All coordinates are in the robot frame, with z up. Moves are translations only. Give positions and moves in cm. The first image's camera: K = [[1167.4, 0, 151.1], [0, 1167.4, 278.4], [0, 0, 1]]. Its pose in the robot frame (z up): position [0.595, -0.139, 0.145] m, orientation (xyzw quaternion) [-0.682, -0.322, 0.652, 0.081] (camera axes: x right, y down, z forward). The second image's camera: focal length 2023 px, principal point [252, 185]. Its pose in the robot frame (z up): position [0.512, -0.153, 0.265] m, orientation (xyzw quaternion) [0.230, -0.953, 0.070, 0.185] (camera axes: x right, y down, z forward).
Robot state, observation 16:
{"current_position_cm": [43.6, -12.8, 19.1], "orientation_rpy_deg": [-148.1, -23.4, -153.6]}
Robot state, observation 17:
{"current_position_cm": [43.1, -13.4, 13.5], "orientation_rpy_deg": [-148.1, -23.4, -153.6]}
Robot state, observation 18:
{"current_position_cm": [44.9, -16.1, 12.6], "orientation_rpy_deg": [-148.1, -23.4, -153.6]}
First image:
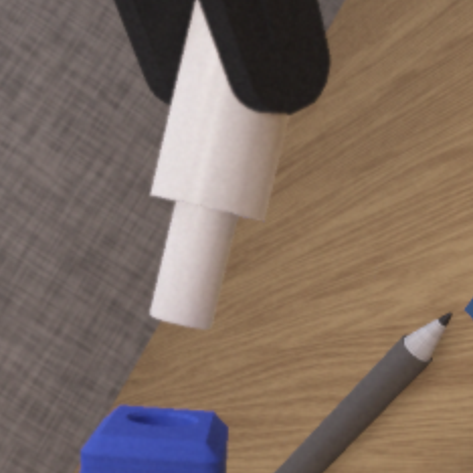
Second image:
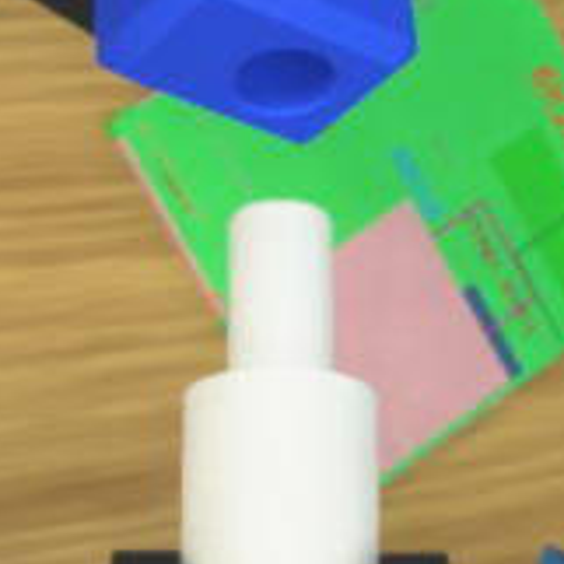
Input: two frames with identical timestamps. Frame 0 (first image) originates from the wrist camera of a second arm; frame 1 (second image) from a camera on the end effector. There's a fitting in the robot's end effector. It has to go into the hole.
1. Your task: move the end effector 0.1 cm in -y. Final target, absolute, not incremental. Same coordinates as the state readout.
[44.9, -16.2, 12.6]
